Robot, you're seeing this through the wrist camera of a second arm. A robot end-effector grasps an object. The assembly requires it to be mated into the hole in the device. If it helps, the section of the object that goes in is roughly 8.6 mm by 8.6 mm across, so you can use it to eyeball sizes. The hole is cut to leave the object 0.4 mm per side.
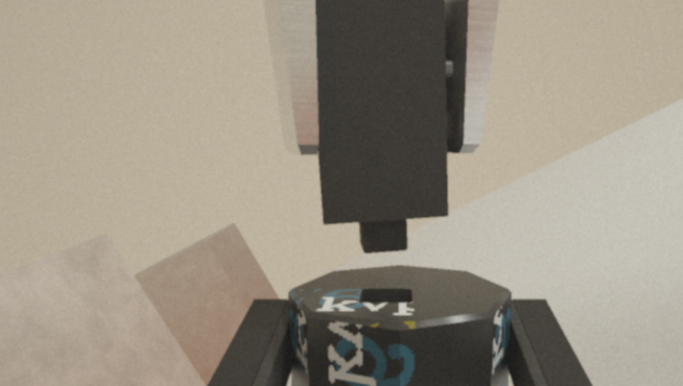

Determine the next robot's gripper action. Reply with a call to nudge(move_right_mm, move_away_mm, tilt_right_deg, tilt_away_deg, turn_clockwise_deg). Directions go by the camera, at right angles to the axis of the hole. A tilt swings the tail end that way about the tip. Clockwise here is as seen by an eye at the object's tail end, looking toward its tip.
nudge(0.5, -9.3, 2, 3, 9)
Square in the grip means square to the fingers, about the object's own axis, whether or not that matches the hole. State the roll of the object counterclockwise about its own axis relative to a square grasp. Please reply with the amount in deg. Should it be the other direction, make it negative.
-10
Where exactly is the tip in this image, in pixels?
[383, 247]
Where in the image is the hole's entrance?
[386, 295]
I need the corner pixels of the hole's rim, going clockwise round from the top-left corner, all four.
[361, 288], [411, 288], [413, 303], [358, 303]
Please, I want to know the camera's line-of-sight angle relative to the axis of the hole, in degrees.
74 degrees
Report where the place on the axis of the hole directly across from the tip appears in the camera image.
[386, 256]
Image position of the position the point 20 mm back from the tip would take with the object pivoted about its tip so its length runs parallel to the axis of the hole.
[382, 144]
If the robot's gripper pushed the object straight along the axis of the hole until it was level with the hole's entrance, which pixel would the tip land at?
[383, 282]
